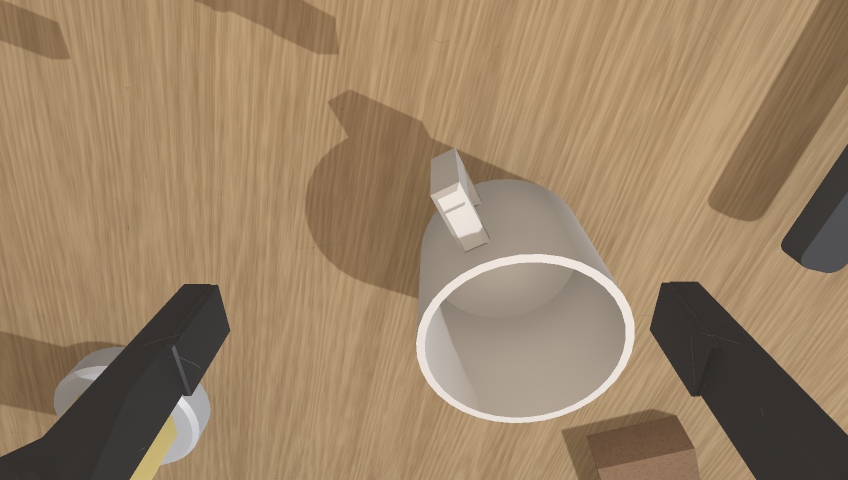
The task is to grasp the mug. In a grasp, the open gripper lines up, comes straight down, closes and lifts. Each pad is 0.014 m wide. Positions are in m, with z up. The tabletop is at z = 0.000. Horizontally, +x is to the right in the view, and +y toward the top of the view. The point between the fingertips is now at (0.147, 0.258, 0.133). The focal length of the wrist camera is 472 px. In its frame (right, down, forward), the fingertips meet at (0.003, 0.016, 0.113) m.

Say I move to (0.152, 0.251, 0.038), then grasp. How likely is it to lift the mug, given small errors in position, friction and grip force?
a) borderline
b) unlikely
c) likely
c

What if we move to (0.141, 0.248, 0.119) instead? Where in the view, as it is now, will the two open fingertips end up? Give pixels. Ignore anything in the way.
(230, 307) and (603, 306)
